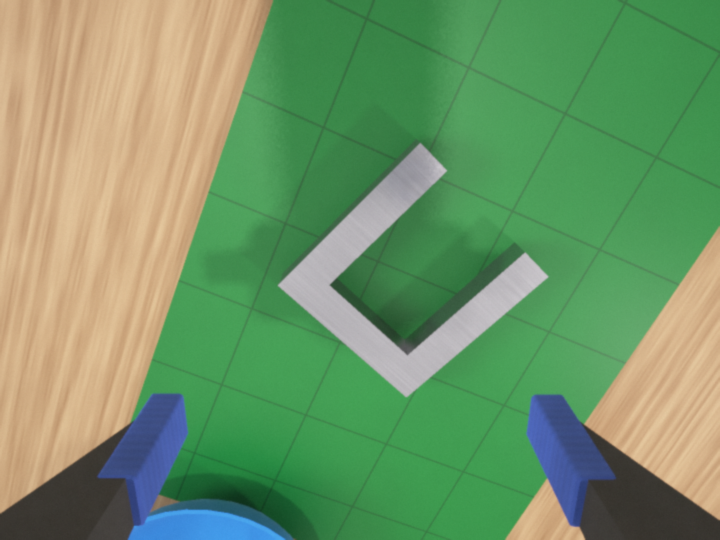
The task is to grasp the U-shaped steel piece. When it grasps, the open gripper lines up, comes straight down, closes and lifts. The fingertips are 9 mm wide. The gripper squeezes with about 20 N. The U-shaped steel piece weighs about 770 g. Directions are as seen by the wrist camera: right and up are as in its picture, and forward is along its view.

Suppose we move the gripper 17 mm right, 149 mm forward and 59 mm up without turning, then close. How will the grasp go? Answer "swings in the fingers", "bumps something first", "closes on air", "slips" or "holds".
swings in the fingers

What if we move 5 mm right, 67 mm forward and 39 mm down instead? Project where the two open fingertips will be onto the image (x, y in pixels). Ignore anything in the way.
[260, 469] and [483, 470]

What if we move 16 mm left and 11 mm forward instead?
[138, 402] and [452, 403]
